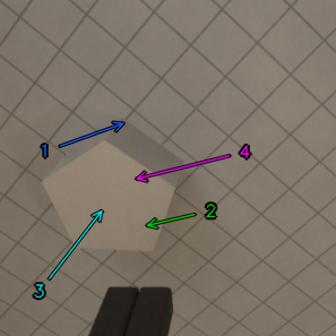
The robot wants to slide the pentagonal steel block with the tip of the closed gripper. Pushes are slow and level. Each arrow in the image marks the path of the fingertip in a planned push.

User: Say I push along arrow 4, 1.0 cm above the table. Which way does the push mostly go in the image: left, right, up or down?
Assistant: left

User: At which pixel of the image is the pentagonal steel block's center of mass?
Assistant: (118, 188)

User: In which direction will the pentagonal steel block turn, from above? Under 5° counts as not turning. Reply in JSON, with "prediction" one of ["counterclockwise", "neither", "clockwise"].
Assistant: {"prediction": "neither"}
